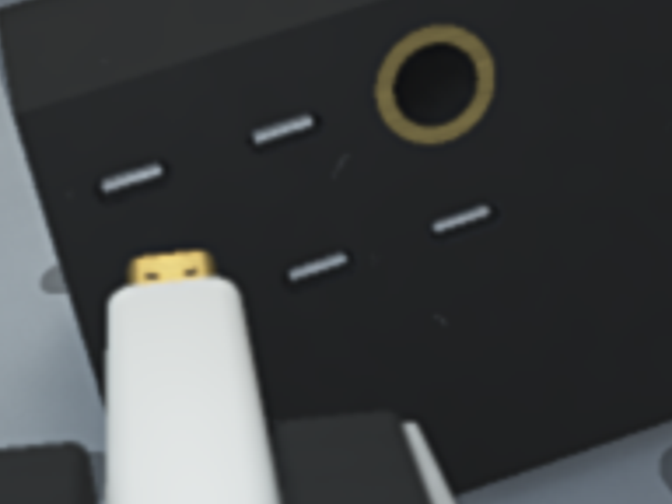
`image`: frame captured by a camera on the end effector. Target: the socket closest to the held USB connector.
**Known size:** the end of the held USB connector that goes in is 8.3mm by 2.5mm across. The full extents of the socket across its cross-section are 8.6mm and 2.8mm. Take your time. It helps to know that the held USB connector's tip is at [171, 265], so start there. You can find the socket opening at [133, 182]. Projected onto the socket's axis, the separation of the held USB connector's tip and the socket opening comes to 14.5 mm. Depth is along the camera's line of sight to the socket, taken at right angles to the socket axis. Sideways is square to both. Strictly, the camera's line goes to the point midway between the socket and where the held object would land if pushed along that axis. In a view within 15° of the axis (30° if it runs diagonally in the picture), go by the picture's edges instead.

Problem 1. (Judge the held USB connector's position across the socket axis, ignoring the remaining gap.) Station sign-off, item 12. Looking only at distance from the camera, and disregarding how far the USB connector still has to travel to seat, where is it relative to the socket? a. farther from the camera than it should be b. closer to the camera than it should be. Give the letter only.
a
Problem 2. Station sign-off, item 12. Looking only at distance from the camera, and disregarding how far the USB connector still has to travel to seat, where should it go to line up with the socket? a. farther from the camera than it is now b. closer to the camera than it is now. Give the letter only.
b
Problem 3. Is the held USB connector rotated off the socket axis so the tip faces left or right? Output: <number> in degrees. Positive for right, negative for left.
+10
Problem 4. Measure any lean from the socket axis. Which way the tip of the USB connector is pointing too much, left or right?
It points too much to the right.
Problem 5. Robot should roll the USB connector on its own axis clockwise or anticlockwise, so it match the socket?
anticlockwise
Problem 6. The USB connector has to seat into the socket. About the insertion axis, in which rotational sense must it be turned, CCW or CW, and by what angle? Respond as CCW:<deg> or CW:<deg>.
CCW:6
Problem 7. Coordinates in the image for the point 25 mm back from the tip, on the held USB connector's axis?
[189, 473]
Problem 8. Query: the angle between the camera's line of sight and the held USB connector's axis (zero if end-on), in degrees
34 degrees
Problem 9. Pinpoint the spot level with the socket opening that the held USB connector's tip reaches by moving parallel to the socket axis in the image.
[140, 192]
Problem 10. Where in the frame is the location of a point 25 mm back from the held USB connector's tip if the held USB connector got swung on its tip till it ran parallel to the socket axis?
[251, 457]
